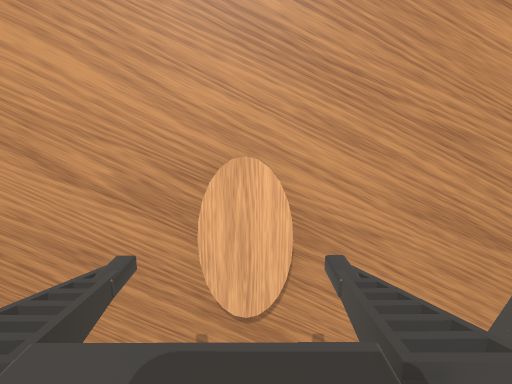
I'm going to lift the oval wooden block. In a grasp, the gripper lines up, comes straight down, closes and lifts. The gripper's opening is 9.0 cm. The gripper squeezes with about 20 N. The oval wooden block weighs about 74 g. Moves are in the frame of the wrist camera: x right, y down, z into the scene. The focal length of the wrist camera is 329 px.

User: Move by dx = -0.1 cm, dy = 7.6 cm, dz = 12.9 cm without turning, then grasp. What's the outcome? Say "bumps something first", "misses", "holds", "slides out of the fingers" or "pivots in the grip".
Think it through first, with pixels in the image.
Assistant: Open fingertips: [189, 317] and [293, 317]
Their height above the table: 1.1 cm
Way in: clear.
The fingers overlap it by 0.3 cm from their tips.
They meet a corner or a slope.
That's too steep for friction to hold.
Answer: slides out of the fingers
